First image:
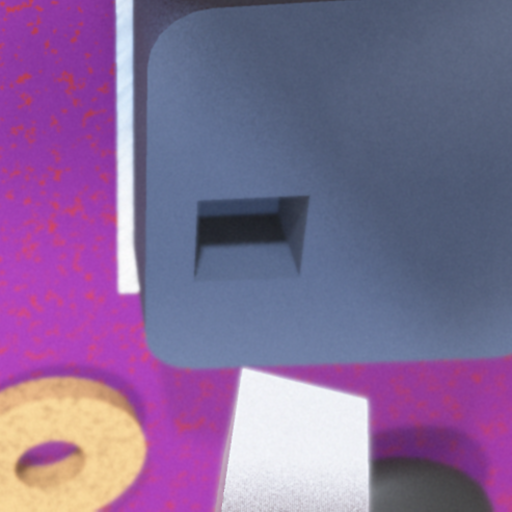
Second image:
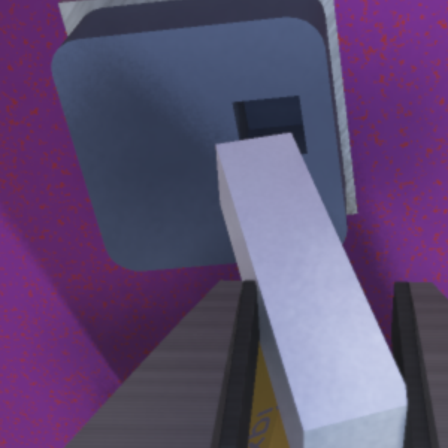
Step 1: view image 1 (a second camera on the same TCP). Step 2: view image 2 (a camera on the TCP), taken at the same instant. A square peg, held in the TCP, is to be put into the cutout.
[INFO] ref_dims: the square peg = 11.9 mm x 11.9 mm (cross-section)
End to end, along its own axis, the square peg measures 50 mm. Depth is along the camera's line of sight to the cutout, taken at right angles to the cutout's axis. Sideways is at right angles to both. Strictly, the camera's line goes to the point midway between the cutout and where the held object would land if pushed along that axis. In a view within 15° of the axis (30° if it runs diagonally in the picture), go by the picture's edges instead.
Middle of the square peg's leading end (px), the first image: [292, 428]
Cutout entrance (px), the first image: [249, 240]
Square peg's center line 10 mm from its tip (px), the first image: [286, 503]
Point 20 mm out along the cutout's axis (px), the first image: [288, 372]
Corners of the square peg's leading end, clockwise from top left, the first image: [242, 367], [367, 399], [340, 487], [222, 454]
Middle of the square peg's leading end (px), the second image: [255, 168]
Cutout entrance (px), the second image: [270, 128]
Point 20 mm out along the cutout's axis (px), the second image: [262, 186]
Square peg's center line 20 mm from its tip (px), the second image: [286, 255]
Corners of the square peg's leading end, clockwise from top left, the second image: [215, 144], [291, 132], [291, 191], [220, 203]
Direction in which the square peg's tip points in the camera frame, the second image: [-0.28, -0.55, 0.79]
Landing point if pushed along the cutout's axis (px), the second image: [265, 104]
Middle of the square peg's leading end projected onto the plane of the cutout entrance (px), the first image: [248, 272]

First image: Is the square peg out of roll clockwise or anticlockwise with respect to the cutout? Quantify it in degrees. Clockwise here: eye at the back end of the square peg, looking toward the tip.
7 deg clockwise

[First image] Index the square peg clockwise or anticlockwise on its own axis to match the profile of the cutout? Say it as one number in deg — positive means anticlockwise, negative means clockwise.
+7

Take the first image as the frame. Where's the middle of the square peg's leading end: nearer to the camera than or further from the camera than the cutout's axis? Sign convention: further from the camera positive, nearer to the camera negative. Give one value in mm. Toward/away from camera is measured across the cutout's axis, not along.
+5

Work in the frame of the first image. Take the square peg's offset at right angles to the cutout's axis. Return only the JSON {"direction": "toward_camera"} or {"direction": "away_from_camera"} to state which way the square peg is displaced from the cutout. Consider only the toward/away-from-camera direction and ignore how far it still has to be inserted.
{"direction": "away_from_camera"}

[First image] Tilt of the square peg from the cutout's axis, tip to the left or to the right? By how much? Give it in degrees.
13 deg right

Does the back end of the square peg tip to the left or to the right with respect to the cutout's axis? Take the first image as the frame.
Left

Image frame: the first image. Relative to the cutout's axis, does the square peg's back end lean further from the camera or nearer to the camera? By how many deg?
13 deg nearer

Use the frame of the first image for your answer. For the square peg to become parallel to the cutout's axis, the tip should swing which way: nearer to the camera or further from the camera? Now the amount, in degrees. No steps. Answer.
13 deg nearer

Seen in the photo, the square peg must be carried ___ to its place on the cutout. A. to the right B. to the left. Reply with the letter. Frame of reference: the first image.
A

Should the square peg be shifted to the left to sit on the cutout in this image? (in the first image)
No

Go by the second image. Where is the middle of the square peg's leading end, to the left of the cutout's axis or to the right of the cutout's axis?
Left

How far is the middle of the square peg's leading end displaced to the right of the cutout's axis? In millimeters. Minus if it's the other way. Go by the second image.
-2
